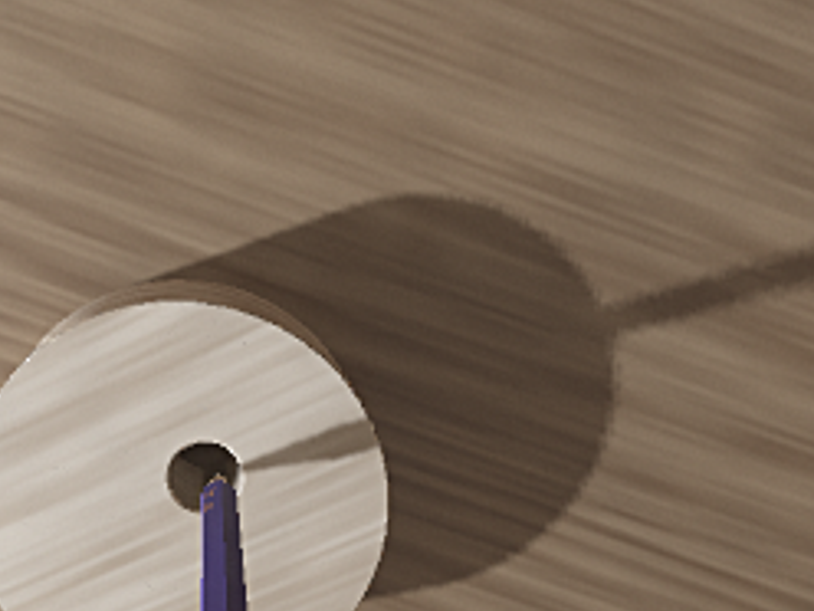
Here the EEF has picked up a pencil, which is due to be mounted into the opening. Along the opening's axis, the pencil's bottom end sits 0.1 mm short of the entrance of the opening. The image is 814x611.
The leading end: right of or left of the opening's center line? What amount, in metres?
Right, 0.0026 m

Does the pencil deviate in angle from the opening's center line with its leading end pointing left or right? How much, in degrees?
0°
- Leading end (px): (218, 475)
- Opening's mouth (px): (205, 477)
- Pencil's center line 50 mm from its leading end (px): (222, 573)
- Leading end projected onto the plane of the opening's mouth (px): (218, 474)
